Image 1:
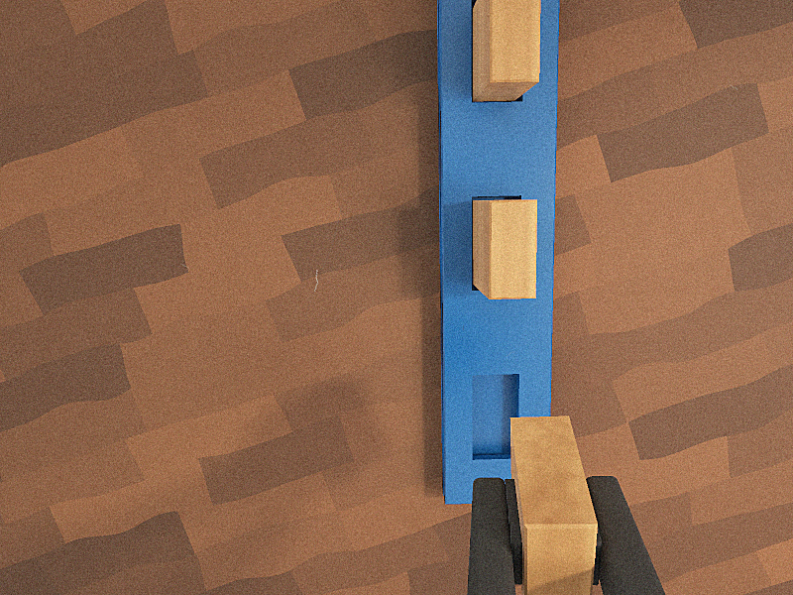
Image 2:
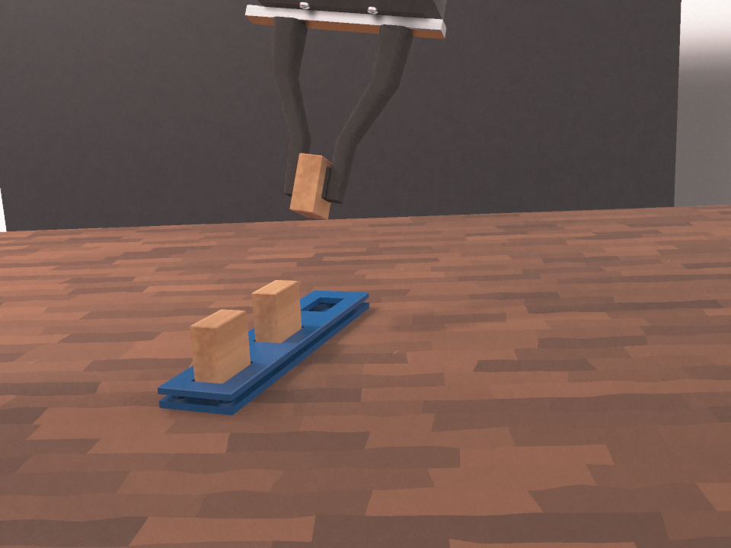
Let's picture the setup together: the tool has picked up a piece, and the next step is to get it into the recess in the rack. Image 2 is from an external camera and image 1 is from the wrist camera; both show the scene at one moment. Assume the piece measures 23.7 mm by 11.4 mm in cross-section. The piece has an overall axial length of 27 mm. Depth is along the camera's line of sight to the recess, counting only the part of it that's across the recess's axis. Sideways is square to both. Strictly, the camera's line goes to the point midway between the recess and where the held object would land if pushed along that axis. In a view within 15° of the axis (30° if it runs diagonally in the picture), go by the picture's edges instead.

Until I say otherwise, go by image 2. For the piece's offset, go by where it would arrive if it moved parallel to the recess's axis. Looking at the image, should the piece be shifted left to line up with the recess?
No
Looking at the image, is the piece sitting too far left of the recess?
Yes
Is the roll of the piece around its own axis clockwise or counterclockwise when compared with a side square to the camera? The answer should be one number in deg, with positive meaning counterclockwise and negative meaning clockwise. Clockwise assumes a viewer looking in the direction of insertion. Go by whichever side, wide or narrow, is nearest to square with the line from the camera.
-20
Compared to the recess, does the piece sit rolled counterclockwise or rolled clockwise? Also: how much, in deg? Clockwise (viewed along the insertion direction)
4° counterclockwise
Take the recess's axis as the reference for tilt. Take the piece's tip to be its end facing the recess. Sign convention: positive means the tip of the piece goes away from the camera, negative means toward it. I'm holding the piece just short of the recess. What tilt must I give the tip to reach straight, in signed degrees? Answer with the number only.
15
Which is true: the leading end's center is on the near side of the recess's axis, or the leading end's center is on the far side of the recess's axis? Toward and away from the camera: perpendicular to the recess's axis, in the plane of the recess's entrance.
Near side
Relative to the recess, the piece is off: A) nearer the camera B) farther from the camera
A
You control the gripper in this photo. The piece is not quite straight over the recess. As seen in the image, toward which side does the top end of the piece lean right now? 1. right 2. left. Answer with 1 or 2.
1
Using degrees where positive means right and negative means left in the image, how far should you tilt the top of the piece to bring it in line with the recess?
-13°
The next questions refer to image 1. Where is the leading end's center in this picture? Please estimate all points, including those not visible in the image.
[538, 459]
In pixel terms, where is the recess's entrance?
[495, 417]
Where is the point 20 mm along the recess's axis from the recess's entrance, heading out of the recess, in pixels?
[509, 446]
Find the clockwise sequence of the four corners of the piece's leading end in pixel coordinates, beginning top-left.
[512, 417], [566, 416], [562, 498], [513, 498]
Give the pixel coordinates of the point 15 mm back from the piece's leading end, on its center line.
[548, 517]
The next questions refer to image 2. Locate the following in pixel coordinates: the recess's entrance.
[322, 304]
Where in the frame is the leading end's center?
[309, 215]
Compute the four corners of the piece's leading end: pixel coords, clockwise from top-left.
[290, 210], [311, 212], [326, 220], [306, 217]
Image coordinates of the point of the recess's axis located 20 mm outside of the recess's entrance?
[320, 265]
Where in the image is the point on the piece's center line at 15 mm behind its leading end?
[314, 184]
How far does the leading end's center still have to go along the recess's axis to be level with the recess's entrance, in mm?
46 mm
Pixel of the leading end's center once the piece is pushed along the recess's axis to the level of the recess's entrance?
[314, 308]
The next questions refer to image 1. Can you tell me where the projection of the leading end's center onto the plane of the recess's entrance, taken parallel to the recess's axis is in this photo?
[497, 388]
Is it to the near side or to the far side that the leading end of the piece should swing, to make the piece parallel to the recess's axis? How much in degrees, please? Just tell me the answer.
14° to the far side
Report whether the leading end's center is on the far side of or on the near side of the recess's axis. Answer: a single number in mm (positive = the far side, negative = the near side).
-8
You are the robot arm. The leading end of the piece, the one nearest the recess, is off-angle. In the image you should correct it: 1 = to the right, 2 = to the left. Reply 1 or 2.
2
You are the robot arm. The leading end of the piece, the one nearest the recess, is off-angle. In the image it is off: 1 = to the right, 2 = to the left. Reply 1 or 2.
1
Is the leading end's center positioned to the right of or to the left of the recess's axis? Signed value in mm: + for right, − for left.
+4
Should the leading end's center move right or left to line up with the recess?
Left
